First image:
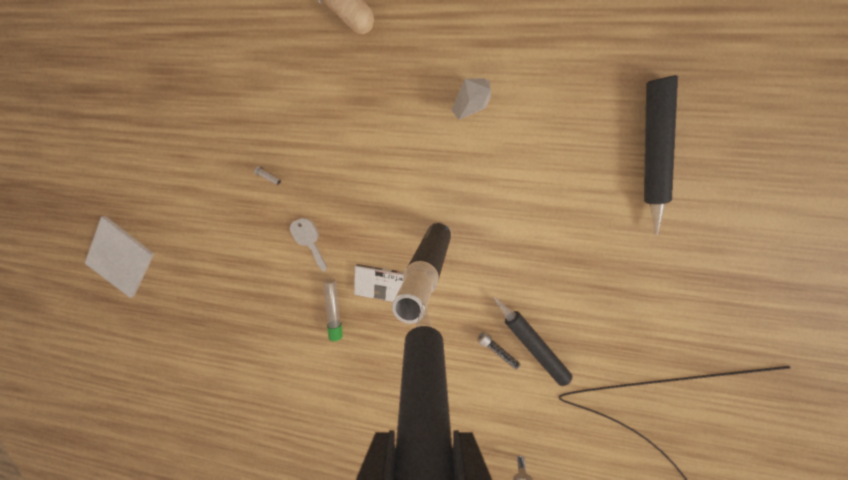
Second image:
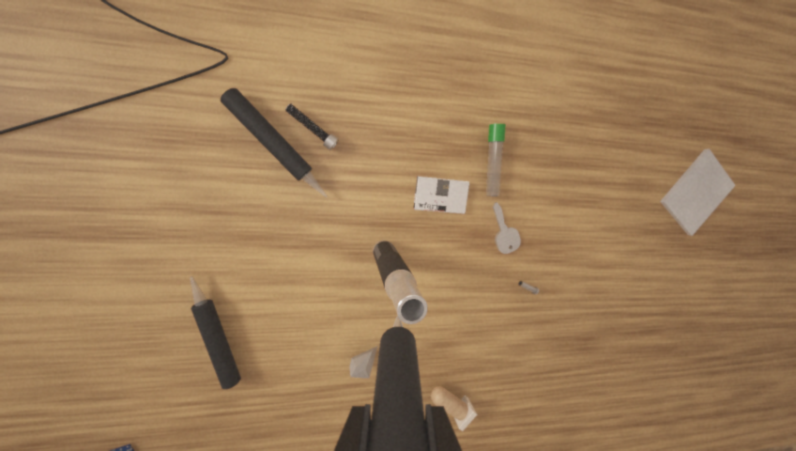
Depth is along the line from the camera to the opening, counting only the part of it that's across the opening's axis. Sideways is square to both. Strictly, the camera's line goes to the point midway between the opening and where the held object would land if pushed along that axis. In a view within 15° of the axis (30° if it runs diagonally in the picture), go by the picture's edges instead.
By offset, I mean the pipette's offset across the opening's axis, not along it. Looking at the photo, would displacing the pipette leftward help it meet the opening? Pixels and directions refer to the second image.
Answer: No
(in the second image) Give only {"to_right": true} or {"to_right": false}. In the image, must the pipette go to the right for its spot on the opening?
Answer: {"to_right": true}
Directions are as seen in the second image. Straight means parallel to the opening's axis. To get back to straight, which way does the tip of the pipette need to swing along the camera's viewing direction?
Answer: Toward the camera
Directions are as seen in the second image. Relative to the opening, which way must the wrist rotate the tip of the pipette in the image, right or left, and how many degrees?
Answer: Left, 8 degrees
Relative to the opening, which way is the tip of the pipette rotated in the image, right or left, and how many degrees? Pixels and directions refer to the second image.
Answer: Right, 8 degrees
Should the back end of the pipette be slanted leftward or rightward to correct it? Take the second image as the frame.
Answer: It should be slanted rightward.
